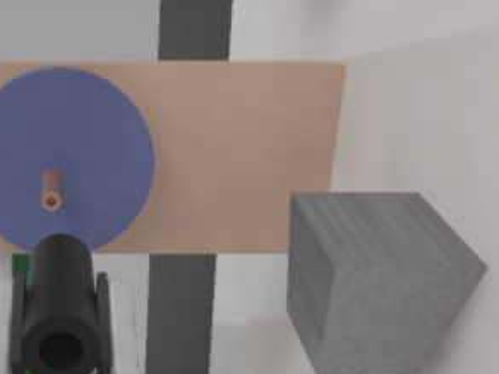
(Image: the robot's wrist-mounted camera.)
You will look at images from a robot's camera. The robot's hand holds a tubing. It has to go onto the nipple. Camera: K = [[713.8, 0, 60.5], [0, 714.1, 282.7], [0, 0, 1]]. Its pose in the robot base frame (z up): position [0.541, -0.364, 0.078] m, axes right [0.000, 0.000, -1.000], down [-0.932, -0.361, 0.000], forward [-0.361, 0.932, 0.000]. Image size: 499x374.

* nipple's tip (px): [51, 201]
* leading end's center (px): [61, 262]
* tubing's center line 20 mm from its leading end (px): [60, 310]
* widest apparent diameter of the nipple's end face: 18 px
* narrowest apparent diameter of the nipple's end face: 18 px
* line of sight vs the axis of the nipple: 14.6 degrees
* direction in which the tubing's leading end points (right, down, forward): [0.00, -0.41, 0.91]

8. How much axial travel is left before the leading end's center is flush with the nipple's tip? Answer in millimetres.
Can't tell exactly when looking along the axis: roughly 47 to 66 mm. A side view would help.
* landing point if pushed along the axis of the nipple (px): [60, 193]
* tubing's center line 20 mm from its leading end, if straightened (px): [61, 304]

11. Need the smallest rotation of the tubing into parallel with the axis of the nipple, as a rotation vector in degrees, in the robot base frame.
[0, 0, 3]

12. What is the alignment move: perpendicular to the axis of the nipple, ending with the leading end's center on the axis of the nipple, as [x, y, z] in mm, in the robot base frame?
[-2.1, 0.0, 2.4]

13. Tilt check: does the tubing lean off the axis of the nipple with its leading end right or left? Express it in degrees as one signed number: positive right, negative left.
0.0

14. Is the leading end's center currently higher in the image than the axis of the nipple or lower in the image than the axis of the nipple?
higher

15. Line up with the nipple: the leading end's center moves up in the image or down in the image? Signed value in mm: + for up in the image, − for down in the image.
-2.1

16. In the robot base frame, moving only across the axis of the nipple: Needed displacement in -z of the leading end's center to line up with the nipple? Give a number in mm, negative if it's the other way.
-2.4

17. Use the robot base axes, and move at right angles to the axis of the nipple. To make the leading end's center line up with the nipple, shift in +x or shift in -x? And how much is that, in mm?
2.1 mm -x

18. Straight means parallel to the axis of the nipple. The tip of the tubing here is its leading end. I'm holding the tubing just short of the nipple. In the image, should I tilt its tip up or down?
Down

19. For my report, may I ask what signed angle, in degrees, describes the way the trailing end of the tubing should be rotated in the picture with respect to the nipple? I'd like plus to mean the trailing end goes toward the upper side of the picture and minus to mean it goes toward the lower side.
+3.0°

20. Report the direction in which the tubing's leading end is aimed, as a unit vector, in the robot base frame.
[0.05, 1.00, 0.00]
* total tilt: 3.0 degrees
